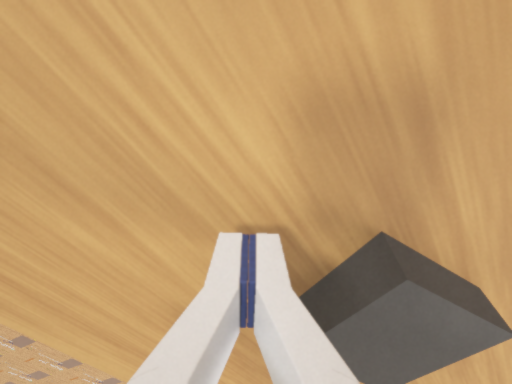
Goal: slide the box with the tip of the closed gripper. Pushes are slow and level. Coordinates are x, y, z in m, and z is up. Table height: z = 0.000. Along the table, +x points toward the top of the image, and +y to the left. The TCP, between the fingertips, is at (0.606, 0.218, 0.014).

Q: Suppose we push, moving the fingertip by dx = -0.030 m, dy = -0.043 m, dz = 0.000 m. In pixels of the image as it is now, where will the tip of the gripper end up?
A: (354, 307)

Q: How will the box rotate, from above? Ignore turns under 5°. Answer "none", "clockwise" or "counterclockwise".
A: none
